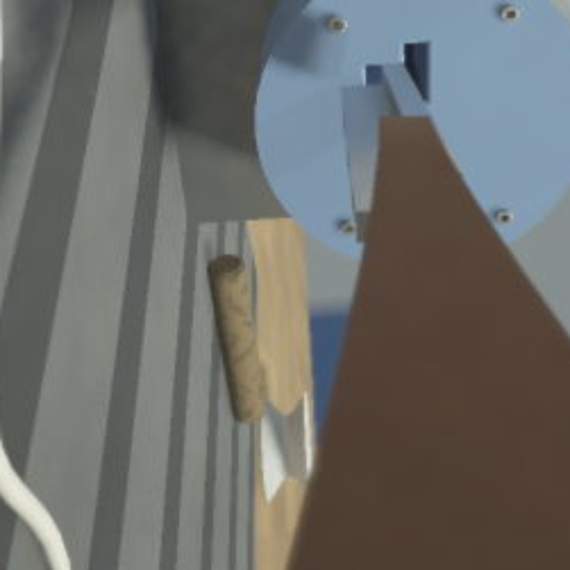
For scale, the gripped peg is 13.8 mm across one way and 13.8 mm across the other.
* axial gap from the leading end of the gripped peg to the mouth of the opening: 11.1 mm

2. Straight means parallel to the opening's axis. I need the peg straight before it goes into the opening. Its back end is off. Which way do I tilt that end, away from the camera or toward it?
Away from the camera.

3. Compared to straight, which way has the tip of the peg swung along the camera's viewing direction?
Away from the camera
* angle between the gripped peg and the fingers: 10 deg
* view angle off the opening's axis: 21 deg
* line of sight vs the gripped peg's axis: 12 deg
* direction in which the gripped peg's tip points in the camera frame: [-0.04, -0.27, 0.96]
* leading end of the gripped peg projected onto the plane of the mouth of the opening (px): [368, 77]
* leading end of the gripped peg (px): [371, 94]
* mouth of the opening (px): [396, 74]

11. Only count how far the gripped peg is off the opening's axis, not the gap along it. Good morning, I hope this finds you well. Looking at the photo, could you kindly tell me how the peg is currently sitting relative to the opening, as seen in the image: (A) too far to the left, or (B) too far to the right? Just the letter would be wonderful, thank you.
A

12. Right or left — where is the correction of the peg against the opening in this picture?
Right
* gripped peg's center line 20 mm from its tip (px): [377, 114]

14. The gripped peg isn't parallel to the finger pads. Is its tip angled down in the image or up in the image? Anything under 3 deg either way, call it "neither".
down
